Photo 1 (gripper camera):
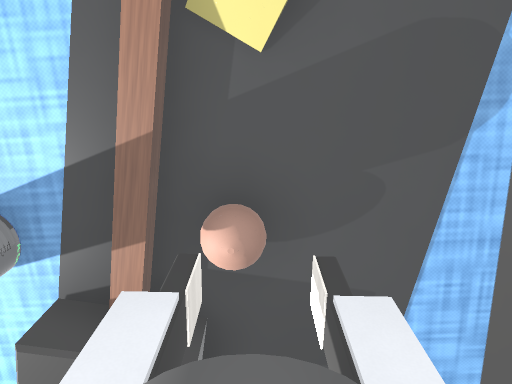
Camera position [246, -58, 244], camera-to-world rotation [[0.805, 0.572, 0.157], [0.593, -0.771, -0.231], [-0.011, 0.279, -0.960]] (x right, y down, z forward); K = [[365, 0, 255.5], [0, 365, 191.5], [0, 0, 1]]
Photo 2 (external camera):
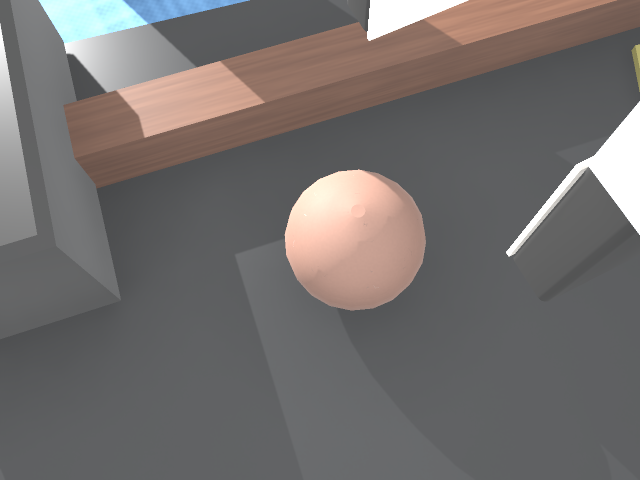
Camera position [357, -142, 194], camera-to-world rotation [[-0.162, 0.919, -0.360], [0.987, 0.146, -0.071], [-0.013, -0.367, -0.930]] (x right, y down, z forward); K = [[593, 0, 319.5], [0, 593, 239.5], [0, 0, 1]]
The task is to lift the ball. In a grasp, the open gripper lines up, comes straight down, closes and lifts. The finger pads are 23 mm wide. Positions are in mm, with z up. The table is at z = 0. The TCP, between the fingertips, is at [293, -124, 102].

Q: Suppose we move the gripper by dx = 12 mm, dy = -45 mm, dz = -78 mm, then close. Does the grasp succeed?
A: No.

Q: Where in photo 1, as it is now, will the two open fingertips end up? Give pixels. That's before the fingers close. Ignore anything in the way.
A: [196, 276] and [267, 278]

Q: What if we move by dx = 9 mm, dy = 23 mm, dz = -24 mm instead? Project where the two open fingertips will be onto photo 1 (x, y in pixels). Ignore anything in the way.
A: [251, 228] and [349, 230]

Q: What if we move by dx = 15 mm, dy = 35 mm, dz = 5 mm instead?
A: [277, 240] and [395, 242]

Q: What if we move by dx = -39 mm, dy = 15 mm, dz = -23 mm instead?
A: [159, 186] and [260, 187]

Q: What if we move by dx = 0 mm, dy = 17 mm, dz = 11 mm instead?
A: [221, 260] and [342, 263]
